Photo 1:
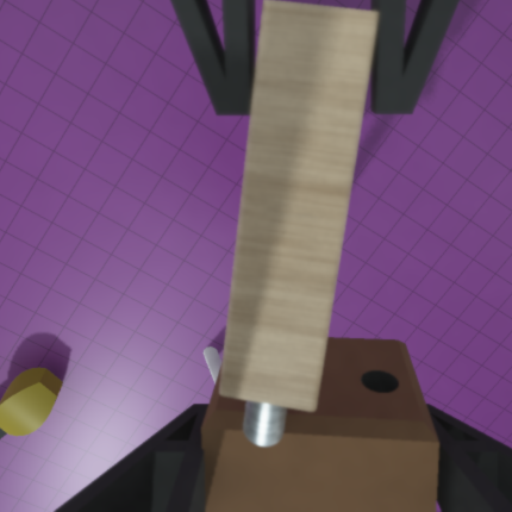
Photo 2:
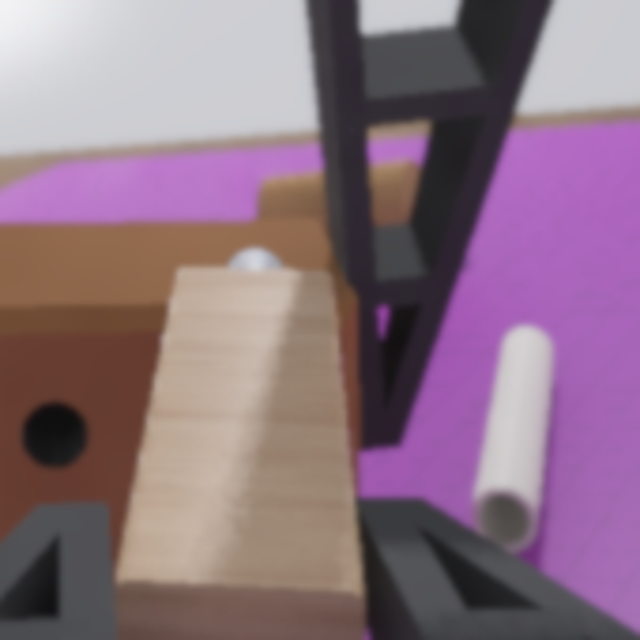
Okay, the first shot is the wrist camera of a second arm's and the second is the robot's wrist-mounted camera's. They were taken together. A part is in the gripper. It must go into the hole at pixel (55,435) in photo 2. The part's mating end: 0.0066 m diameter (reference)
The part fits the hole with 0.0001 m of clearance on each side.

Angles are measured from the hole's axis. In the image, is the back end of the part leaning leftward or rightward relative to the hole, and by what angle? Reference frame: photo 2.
Leftward, 8°
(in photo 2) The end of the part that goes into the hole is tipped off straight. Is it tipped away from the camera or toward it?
away
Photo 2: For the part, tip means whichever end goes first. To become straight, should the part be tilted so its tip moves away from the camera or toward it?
It should be tilted so its tip moves toward the camera.
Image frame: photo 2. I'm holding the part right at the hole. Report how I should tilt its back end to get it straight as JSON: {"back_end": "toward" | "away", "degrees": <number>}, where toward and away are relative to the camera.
{"back_end": "away", "degrees": 2}
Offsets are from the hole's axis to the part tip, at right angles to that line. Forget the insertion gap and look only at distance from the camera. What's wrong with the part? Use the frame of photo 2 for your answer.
Too close to the camera.
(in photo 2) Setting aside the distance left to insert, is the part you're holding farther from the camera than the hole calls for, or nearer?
Nearer
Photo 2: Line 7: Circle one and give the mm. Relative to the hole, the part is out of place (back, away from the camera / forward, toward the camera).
Forward, toward the camera, 13 mm
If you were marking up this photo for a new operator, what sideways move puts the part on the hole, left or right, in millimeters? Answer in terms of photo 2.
Left, 23 mm
